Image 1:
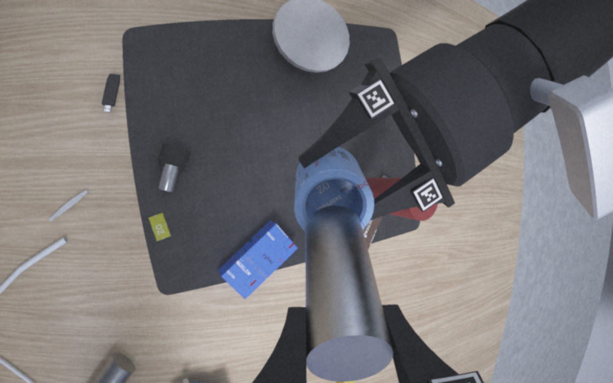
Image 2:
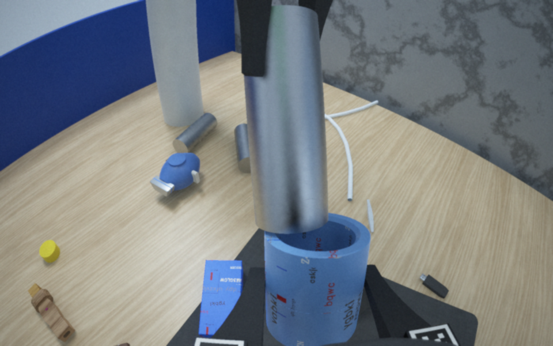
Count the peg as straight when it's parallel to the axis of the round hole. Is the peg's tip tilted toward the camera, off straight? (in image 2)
Yes.

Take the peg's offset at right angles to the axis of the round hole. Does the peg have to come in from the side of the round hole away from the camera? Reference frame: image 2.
Yes

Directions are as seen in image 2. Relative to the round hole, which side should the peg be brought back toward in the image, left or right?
Right

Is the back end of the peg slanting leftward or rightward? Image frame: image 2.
It slants leftward.

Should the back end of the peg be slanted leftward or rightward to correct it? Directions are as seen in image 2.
It should be slanted rightward.
